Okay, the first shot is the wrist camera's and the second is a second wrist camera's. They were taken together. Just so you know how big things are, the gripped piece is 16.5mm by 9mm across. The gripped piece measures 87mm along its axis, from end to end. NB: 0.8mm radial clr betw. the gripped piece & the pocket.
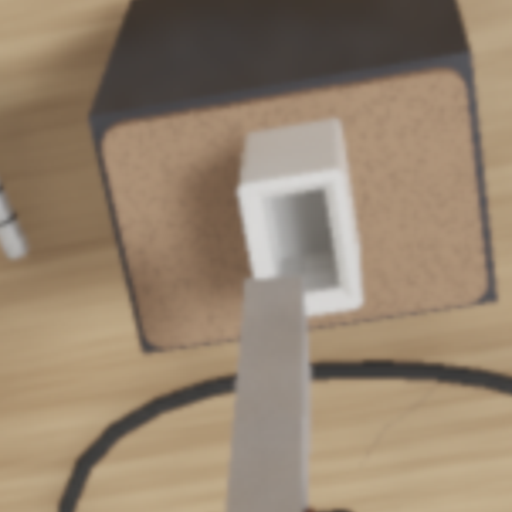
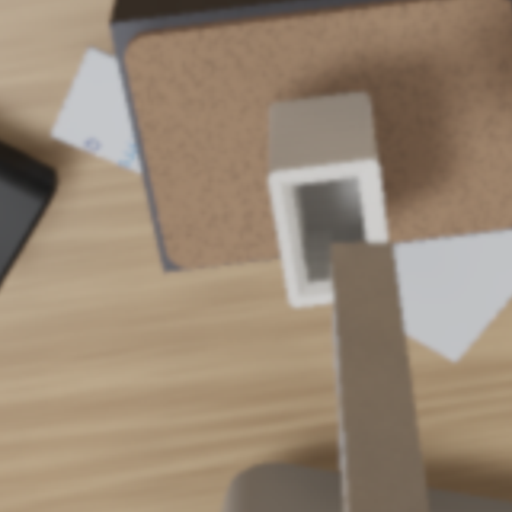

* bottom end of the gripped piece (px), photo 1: (278, 325)
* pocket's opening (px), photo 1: (301, 247)
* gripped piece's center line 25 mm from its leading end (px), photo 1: (274, 399)
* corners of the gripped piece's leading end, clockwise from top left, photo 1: (245, 278), (304, 274), (309, 371), (252, 374)
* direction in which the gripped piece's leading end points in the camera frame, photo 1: [0.06, -0.52, 0.85]
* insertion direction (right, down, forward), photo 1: [0.06, -0.52, 0.85]
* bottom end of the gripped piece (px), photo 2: (362, 291)
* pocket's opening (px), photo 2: (332, 235)
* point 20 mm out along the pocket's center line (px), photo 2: (337, 300)
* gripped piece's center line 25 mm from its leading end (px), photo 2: (372, 387)
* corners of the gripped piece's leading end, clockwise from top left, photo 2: (330, 242), (393, 240), (393, 337), (333, 340)
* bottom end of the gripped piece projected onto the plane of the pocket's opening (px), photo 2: (355, 216)
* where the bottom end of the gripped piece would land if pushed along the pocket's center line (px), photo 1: (280, 267)
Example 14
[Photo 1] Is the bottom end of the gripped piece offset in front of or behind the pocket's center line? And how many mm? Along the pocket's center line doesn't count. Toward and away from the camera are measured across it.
3.6 mm behind
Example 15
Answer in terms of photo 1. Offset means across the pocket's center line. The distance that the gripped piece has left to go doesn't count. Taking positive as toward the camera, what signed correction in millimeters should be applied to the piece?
+3.6 mm
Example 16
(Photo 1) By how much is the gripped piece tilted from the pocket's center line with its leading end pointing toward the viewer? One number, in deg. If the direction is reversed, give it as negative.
0
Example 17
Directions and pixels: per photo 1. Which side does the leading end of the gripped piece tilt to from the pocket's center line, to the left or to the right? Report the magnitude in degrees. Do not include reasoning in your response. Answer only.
0 deg
